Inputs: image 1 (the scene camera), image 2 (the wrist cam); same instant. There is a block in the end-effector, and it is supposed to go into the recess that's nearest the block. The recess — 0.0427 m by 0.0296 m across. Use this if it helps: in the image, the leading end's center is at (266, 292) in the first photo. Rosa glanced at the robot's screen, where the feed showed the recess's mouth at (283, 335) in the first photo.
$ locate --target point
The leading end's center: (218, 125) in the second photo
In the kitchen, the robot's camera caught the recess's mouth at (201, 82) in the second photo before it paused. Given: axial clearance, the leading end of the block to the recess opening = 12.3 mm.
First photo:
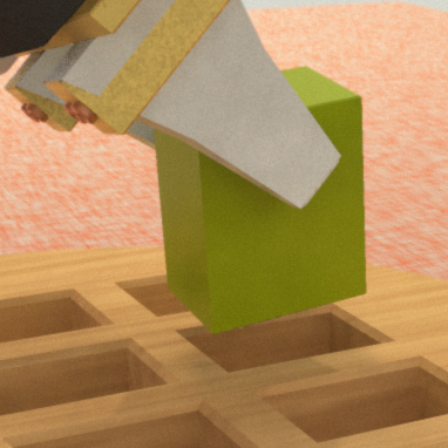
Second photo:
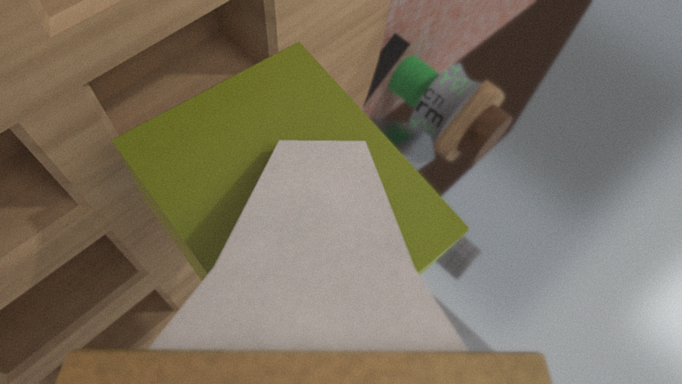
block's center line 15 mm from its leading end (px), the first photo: (263, 237)
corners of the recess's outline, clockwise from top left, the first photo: (183, 331), (330, 305), (386, 339), (231, 368)
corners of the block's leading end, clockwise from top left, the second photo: (113, 138), (296, 42), (290, 116), (147, 200)
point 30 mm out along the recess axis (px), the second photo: (289, 163)
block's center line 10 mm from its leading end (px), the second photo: (244, 158)
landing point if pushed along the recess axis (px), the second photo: (183, 92)
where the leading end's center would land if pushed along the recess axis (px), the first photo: (266, 338)

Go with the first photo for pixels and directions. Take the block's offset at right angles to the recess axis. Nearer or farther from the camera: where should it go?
farther

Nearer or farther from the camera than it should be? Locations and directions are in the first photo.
nearer

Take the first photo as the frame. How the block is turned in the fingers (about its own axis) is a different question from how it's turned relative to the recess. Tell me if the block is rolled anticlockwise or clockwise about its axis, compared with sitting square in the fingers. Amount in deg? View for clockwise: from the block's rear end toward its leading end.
5° anticlockwise

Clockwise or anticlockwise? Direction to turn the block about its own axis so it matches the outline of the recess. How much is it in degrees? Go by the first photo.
1° anticlockwise

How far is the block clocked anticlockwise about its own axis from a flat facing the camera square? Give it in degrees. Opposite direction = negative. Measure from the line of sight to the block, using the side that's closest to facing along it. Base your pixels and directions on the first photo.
24

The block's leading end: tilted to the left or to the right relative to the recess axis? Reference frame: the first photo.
right

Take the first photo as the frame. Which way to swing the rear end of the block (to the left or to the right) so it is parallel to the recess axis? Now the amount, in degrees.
2° right

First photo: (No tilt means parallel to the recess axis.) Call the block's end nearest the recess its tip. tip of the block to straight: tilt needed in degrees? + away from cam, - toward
-8°
